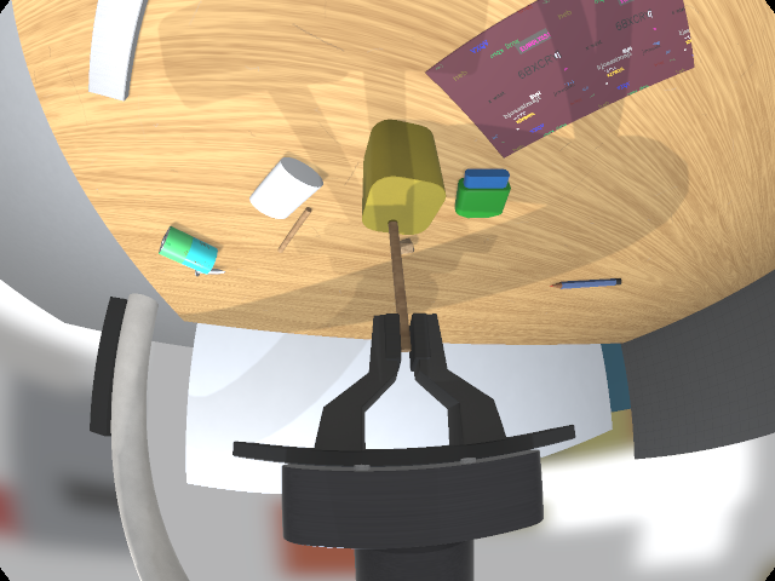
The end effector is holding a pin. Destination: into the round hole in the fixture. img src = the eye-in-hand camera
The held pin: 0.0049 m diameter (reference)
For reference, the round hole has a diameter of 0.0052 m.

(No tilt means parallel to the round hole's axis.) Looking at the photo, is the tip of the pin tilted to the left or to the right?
To the left.
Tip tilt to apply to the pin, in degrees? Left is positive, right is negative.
-3°
